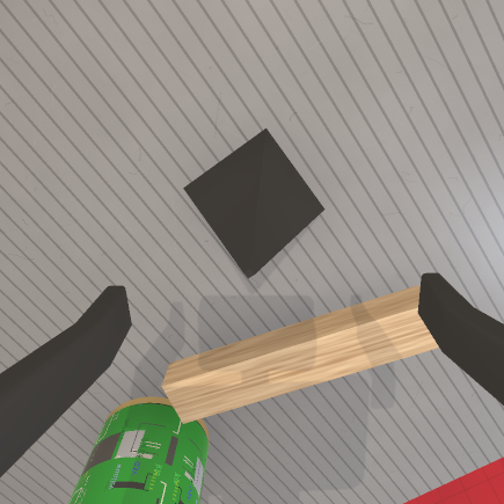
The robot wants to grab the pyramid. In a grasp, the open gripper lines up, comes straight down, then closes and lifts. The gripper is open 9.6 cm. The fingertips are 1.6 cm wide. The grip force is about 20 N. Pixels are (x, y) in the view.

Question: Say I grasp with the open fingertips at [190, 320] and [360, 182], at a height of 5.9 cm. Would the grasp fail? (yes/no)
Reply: no
